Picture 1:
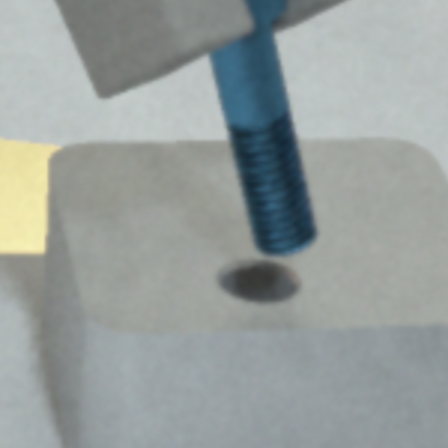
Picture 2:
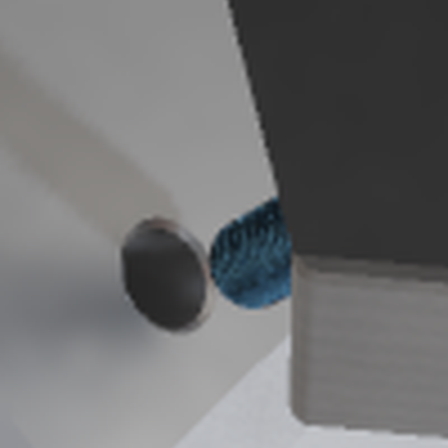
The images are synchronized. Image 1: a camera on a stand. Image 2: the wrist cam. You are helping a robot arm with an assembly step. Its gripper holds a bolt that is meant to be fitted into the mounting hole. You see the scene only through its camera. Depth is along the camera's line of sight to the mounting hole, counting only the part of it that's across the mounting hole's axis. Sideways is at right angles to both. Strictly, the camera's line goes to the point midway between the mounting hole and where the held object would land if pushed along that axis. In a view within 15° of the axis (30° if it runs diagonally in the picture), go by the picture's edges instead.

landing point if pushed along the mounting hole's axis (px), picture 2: (200, 289)

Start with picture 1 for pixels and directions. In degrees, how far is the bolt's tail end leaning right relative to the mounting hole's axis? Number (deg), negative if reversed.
-17

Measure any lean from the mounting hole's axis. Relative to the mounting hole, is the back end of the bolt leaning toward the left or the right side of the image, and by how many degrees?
Toward the left side, 17 degrees
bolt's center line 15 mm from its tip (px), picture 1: (260, 129)
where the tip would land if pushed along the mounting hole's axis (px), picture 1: (280, 291)
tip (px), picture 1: (286, 240)
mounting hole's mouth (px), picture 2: (169, 275)
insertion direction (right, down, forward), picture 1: [-0.08, 0.84, 0.54]
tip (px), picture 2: (249, 264)
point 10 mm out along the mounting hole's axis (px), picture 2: (238, 239)
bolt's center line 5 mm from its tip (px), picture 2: (273, 252)

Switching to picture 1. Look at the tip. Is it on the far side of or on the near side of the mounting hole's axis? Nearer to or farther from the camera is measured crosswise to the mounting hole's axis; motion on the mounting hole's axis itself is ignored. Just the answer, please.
near side

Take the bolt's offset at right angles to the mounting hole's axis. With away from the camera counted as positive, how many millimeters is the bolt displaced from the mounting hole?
-2.1 mm
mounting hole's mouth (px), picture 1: (259, 280)
